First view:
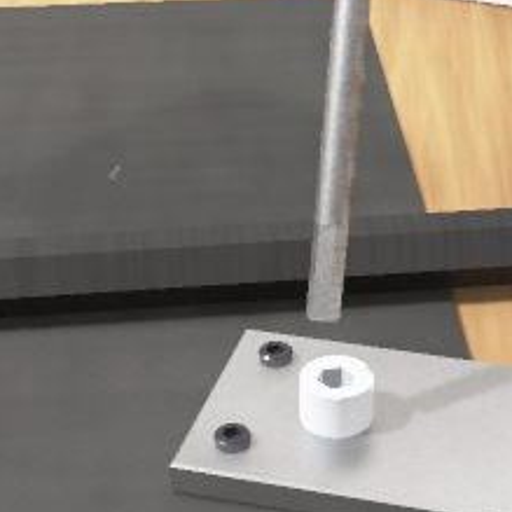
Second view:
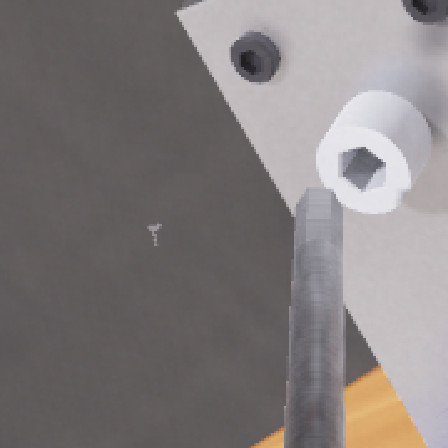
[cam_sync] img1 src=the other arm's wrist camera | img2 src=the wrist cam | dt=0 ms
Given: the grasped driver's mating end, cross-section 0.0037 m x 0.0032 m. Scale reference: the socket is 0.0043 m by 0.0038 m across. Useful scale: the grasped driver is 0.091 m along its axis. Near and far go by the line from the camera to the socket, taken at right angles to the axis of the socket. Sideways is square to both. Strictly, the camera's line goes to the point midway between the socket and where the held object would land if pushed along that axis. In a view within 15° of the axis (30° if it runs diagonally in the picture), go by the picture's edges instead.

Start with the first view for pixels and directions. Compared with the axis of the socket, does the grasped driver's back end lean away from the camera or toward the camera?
away
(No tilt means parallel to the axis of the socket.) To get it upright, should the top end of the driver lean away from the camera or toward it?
toward
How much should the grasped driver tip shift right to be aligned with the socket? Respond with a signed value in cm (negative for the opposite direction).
+0.2
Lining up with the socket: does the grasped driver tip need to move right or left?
right
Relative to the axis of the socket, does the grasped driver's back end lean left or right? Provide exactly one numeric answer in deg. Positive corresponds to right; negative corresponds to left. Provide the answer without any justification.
+5
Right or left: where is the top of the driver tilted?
right
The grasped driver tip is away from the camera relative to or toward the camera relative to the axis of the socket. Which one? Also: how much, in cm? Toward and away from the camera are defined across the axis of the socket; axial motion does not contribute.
0.0 cm
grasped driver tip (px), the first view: (322, 319)
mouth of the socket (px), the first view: (336, 376)
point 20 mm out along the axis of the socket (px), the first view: (337, 211)
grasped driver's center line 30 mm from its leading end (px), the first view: (350, 19)
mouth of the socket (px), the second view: (362, 170)
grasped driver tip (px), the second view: (319, 205)
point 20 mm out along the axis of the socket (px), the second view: (265, 322)
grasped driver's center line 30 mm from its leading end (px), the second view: (315, 409)
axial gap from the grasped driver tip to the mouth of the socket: 0.7 cm
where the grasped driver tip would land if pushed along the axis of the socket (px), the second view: (352, 154)
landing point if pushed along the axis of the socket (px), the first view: (322, 375)
